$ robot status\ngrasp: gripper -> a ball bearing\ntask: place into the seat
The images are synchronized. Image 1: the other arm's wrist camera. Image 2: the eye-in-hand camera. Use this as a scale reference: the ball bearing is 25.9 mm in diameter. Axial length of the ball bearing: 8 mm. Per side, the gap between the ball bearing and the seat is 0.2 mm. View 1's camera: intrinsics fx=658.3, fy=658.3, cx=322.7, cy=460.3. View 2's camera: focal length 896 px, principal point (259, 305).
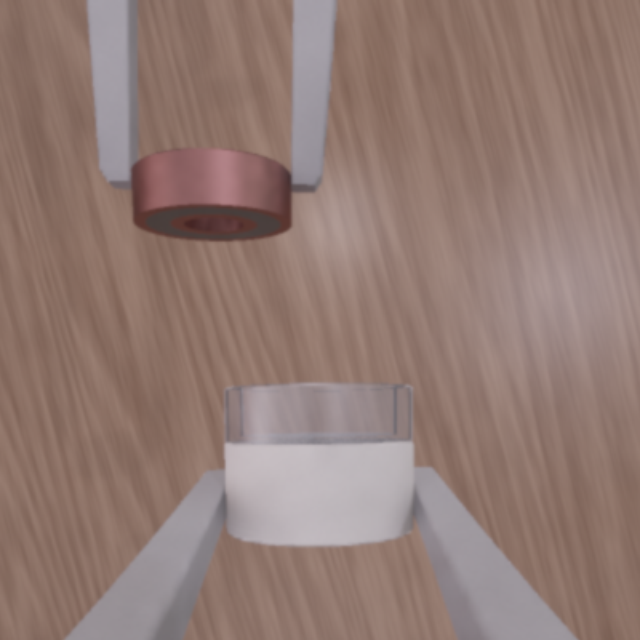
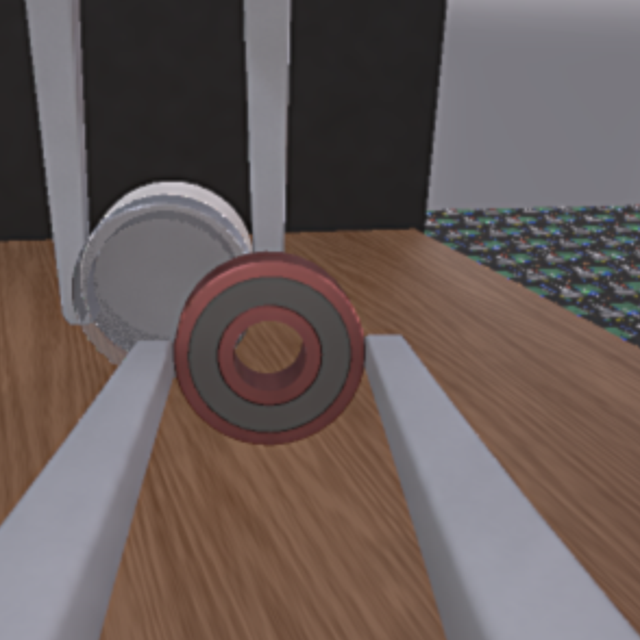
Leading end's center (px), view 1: (214, 224)
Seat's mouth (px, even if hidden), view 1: (318, 387)
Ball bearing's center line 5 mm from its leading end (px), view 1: (213, 193)
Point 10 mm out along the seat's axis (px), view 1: (317, 327)
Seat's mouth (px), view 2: (163, 294)
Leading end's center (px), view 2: (267, 340)
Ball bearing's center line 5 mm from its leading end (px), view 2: (268, 350)
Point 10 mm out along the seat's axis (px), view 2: (159, 311)
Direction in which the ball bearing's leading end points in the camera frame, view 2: [-0.02, -0.23, 0.97]
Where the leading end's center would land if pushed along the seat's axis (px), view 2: (262, 289)
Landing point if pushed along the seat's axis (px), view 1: (218, 388)
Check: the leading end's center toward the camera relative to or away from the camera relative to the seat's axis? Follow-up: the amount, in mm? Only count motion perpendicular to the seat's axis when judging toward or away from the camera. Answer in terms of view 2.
Toward, 2 mm
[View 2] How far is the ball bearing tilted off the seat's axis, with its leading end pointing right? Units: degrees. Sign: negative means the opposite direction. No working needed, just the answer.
0.4
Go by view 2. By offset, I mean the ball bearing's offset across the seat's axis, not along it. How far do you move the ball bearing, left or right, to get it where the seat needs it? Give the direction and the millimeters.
17 mm left
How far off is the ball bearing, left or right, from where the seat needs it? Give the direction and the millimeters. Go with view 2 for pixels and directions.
17 mm right
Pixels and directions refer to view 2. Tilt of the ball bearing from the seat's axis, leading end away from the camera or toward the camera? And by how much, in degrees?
Away, 3.0°
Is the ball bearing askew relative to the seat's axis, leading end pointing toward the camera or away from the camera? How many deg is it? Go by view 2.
Away, 3.0°
